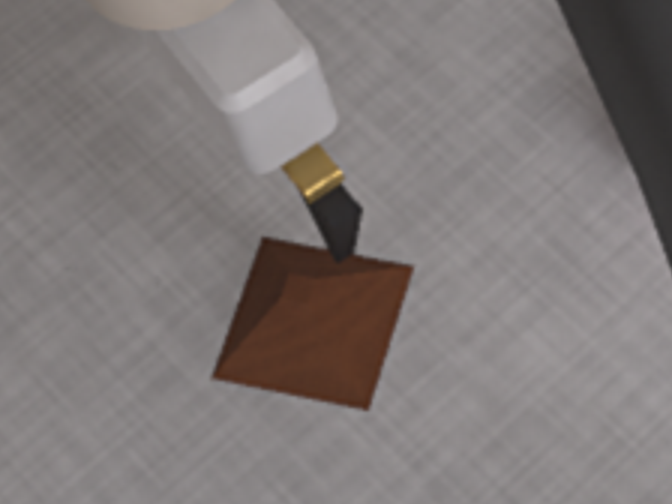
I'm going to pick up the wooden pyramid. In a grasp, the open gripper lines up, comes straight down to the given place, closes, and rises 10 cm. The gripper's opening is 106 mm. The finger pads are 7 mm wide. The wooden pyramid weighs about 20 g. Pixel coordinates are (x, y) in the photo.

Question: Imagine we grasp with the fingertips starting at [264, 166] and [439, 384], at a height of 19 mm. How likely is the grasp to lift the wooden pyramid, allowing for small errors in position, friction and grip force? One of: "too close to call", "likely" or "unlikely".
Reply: unlikely
